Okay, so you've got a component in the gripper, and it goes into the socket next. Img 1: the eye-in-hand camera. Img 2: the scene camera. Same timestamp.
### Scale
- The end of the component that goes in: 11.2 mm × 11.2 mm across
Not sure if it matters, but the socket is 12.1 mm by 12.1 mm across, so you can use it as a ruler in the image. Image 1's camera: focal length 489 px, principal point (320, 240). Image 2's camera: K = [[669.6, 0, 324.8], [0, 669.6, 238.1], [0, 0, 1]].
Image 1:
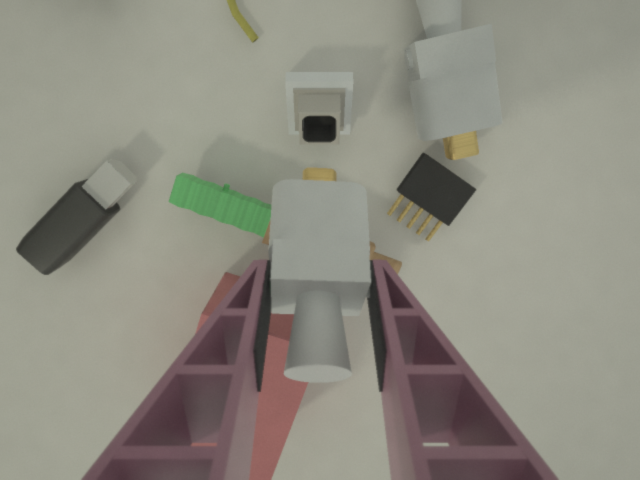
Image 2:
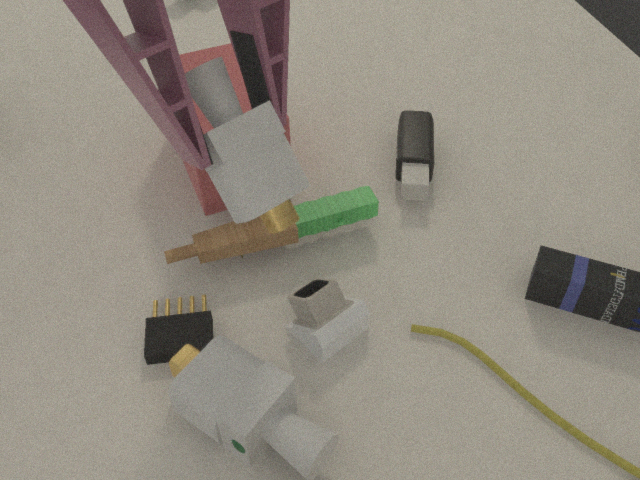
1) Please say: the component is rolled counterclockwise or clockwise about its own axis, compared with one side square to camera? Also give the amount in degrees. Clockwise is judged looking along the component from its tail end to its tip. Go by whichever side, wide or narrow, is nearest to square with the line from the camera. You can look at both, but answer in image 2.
20 degrees counterclockwise
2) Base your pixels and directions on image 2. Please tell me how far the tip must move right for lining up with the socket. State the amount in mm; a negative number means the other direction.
-1.3
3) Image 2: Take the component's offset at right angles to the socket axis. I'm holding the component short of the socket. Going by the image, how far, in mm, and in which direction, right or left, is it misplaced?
1.3 mm, right
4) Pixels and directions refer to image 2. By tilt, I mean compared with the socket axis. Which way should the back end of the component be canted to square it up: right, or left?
It should be canted right.
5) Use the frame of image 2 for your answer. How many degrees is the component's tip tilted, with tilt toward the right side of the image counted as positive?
2°
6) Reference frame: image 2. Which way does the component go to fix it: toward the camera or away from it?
Away from the camera, 2.5 mm.
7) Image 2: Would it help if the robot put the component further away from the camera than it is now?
Yes
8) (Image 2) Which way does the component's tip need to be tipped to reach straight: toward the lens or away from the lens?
Away from the lens, by 5°.
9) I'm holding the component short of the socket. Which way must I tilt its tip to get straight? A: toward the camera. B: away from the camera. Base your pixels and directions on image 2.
B
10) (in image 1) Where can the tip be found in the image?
(318, 178)
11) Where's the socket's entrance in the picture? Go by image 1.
(319, 129)
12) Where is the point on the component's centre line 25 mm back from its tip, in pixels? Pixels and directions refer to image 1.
(318, 241)
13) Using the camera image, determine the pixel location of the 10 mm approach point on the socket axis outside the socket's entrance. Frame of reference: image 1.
(319, 147)
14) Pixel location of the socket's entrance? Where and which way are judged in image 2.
(311, 288)
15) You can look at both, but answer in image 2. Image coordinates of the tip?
(284, 226)
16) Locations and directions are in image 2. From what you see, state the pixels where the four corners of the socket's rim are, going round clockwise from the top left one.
(292, 295), (314, 279), (330, 281), (307, 298)
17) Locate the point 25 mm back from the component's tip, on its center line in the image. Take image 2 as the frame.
(254, 168)
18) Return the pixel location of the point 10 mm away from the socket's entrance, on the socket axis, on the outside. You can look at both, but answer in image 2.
(300, 267)
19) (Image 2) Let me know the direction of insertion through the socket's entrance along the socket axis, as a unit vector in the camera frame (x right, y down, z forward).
[0.41, 0.87, 0.28]
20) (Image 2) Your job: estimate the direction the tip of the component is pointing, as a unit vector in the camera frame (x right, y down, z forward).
[0.45, 0.87, 0.19]
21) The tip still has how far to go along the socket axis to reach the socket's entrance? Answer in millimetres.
28.3 mm
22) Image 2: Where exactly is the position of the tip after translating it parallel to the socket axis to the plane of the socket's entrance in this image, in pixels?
(315, 288)
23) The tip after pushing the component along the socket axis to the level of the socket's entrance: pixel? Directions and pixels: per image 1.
(318, 123)
